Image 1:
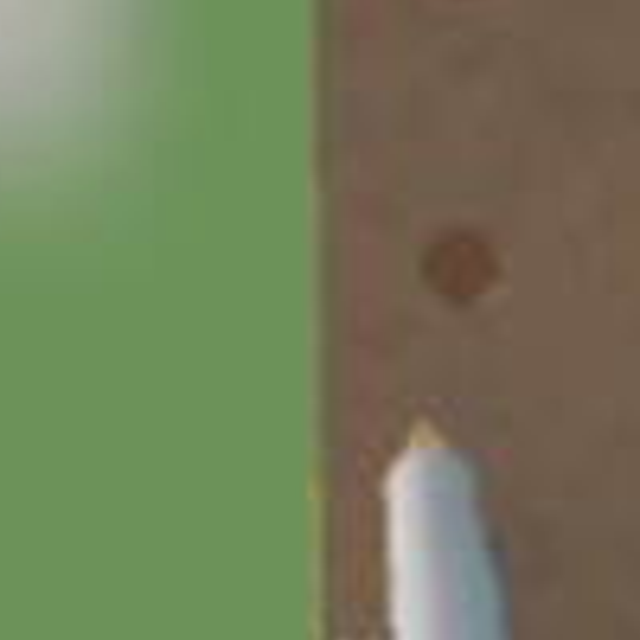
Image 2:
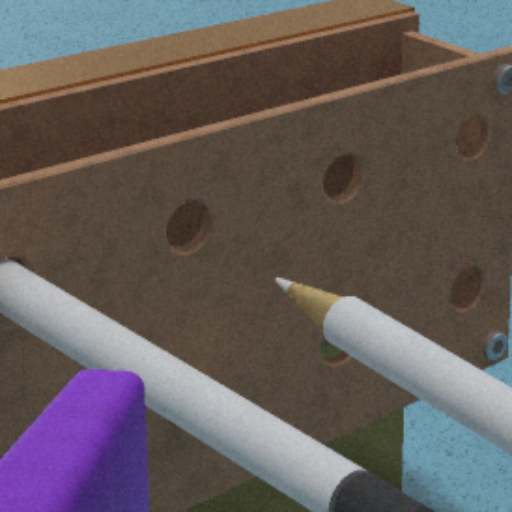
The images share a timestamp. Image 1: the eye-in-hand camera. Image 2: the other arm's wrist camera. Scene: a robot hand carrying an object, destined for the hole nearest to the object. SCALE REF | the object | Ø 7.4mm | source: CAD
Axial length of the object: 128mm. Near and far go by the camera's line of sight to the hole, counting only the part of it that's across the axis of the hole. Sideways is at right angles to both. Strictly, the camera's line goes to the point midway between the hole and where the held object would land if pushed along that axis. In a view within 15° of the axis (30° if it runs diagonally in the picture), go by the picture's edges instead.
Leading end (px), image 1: (423, 425)
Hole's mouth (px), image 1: (462, 268)
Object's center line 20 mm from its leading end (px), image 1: (431, 498)
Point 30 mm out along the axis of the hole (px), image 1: (473, 328)
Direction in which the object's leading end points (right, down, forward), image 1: [-0.07, -0.33, 0.94]
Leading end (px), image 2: (277, 279)
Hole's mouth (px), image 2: (190, 226)
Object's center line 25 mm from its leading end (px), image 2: (376, 339)
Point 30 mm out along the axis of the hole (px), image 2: (300, 282)
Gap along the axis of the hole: 35.0 mm
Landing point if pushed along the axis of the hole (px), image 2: (147, 213)
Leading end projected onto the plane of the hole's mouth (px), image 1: (418, 341)

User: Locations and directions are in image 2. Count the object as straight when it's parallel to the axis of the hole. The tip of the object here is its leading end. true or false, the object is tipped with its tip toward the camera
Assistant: false

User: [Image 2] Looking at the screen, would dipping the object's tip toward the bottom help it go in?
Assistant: Yes

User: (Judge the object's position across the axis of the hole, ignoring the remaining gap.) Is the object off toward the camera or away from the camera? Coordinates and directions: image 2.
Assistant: toward the camera

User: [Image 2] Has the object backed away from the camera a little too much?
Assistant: No

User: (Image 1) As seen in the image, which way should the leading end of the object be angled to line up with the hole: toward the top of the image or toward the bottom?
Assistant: bottom

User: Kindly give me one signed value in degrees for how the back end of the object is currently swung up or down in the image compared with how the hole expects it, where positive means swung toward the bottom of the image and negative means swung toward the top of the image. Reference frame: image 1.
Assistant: +3.2°
